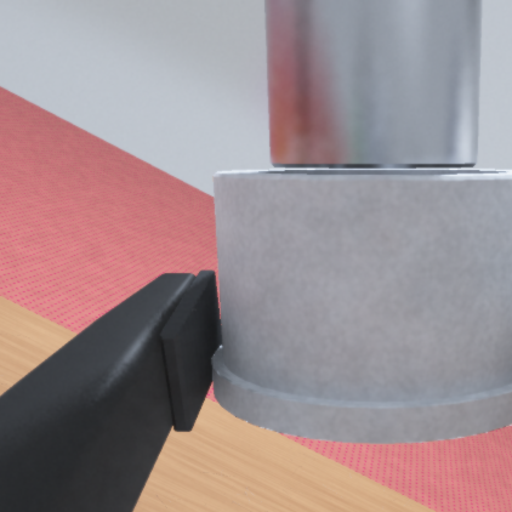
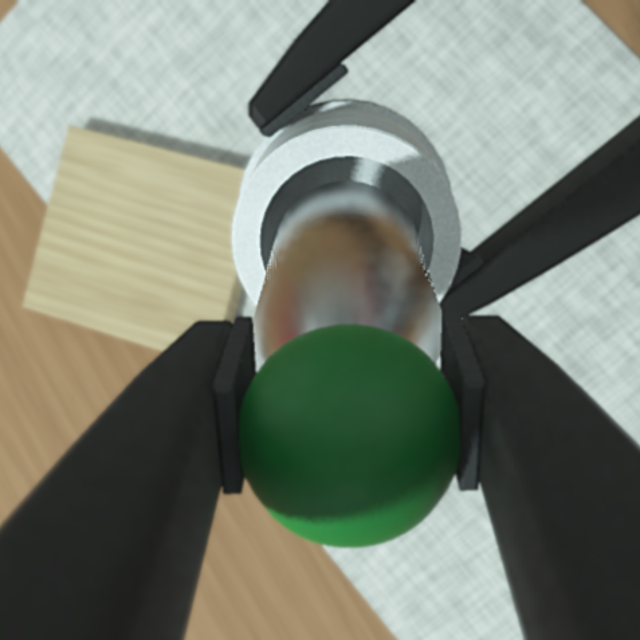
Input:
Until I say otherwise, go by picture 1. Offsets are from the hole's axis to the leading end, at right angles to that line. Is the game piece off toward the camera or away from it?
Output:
away
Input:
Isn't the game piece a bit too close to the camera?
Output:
No
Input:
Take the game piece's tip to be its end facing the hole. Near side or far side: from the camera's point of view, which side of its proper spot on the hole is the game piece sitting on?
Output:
Far side
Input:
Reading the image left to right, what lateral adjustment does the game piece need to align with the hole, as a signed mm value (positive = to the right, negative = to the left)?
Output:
+1 mm
